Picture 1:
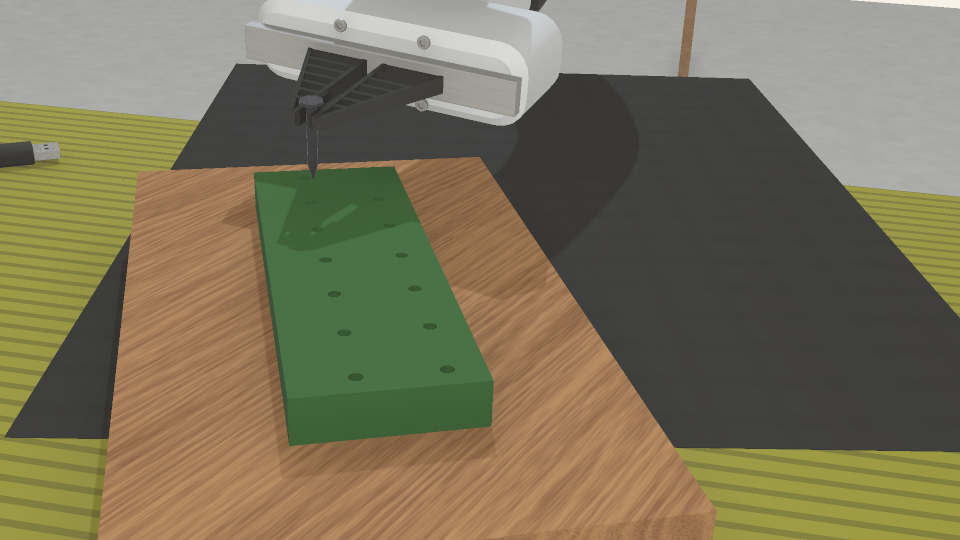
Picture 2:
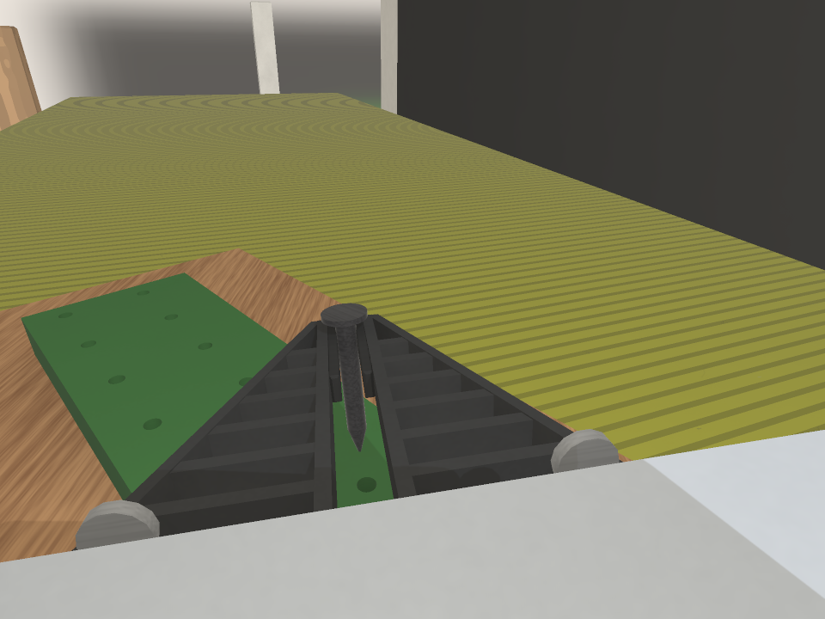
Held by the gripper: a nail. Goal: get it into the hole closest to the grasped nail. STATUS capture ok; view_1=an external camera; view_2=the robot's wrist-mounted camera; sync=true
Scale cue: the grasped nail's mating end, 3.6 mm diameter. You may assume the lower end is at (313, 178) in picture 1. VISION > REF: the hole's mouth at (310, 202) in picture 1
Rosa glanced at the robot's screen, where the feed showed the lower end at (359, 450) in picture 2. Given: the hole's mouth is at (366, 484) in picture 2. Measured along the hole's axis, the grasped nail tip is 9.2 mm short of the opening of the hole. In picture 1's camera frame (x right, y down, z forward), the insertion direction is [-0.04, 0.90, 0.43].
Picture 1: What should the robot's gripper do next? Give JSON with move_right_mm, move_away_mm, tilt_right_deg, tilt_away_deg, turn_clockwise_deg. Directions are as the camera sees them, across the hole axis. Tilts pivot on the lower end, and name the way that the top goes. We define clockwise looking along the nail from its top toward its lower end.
{"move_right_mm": -1.0, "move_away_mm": 0.5, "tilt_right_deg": 0, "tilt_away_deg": 7, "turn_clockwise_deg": 0}
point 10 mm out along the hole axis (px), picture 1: (310, 175)
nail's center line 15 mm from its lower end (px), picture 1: (312, 138)
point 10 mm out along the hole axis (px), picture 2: (365, 447)
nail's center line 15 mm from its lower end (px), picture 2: (352, 383)
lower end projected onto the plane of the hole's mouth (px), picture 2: (361, 485)
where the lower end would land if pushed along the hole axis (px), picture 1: (313, 203)
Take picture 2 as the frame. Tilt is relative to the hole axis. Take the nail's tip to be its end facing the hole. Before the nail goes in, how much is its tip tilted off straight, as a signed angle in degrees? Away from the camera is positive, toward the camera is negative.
-5°
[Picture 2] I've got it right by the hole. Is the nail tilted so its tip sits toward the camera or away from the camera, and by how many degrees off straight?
Tip toward the camera, 5°
